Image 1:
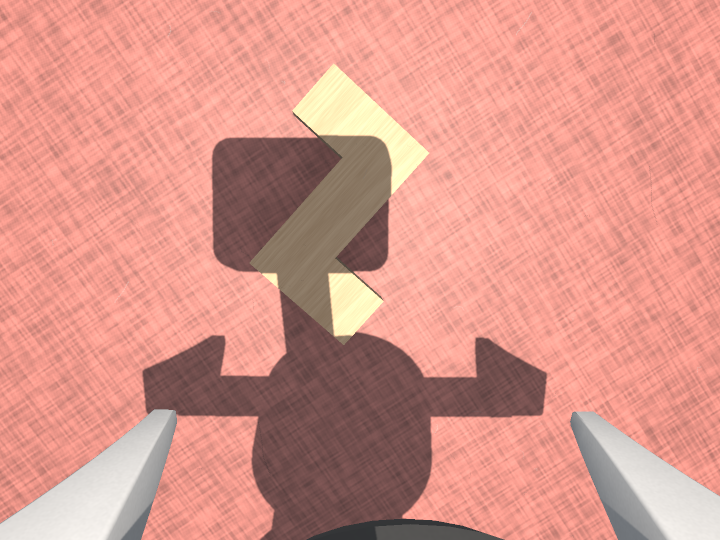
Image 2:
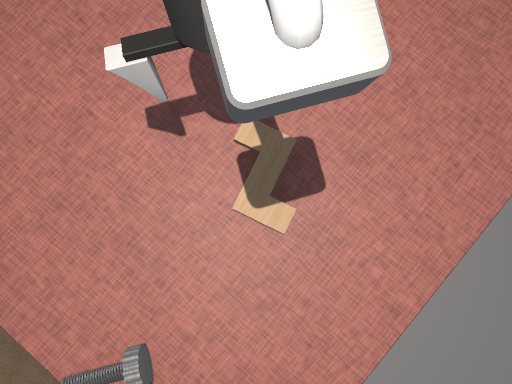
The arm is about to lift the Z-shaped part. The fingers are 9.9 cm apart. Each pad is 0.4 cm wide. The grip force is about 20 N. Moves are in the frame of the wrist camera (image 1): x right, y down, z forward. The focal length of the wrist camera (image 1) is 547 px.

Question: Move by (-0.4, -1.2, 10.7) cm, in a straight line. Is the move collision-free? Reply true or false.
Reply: true

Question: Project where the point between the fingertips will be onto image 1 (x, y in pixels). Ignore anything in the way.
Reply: (360, 325)

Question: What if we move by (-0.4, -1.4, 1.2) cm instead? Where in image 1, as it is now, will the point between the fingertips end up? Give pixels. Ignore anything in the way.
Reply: (360, 352)

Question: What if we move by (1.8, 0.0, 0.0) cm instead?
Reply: (450, 416)

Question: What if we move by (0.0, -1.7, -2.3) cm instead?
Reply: (380, 364)

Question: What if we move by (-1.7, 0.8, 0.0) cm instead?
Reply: (306, 449)
